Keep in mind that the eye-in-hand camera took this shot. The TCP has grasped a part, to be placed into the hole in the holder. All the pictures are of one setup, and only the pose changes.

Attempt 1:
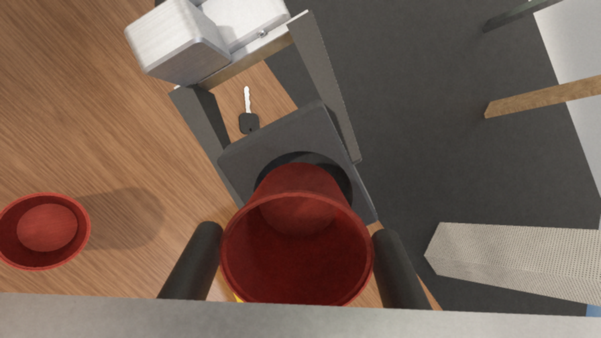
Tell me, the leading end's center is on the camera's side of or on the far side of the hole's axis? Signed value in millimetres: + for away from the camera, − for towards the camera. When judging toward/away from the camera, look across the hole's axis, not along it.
-3
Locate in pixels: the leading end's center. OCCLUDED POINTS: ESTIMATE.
(298,201)

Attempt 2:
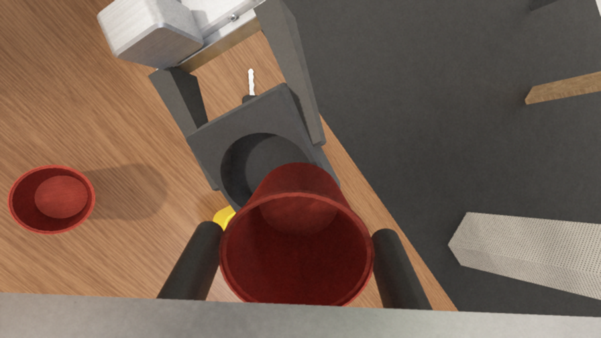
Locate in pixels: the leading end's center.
(298,201)

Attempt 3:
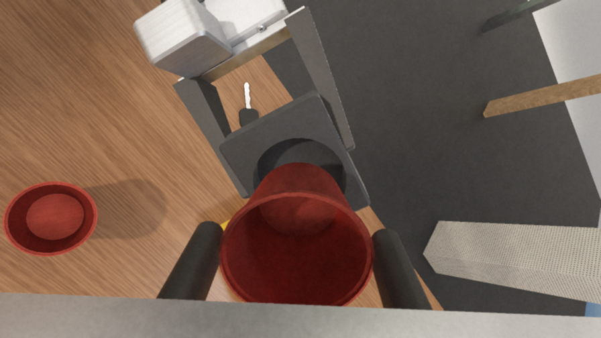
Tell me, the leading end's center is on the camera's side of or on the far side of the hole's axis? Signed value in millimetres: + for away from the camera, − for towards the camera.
0
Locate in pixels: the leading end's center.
(298,201)

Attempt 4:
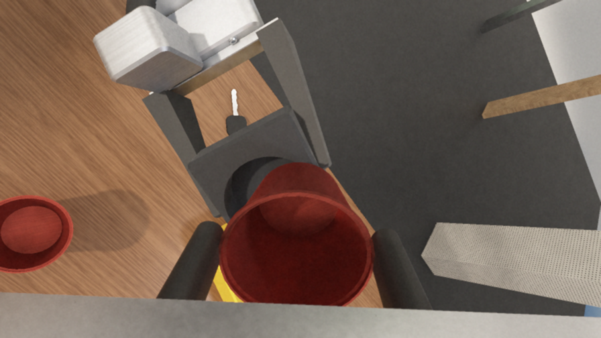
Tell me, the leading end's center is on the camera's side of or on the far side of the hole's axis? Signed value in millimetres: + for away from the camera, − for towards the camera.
-8
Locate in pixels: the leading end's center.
(298,201)

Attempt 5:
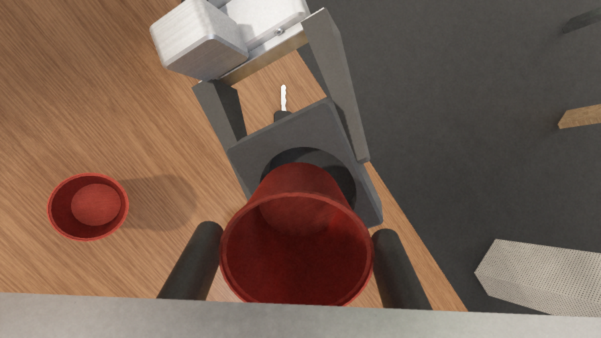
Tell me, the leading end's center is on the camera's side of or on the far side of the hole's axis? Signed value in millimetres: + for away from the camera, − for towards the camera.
-1
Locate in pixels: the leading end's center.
(298,201)

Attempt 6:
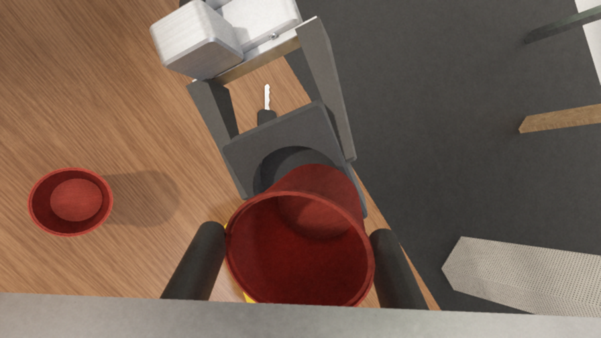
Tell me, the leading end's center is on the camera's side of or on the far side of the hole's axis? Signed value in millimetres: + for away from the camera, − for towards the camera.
-6
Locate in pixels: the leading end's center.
(317,203)

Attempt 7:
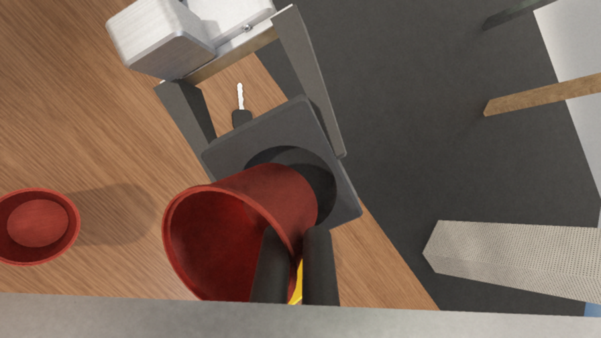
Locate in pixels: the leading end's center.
(277,202)

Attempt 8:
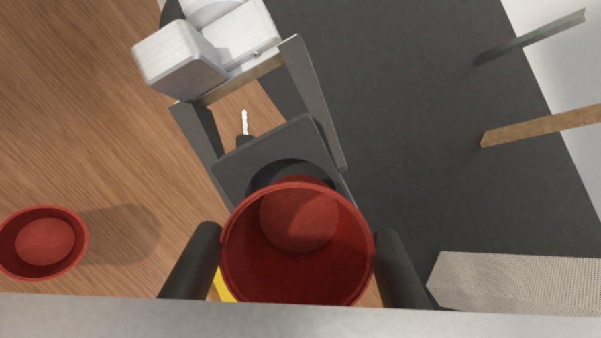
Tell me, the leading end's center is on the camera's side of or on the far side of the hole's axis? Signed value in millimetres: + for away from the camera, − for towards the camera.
-2
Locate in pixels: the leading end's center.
(298,215)
